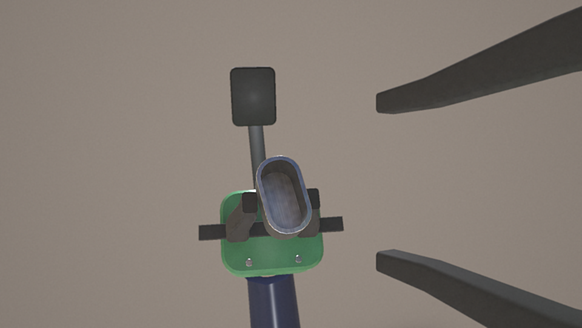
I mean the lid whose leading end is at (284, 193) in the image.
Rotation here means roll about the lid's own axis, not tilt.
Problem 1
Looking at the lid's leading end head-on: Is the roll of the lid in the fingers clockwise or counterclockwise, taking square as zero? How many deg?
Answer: 11 deg counterclockwise

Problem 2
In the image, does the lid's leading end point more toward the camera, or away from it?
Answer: toward
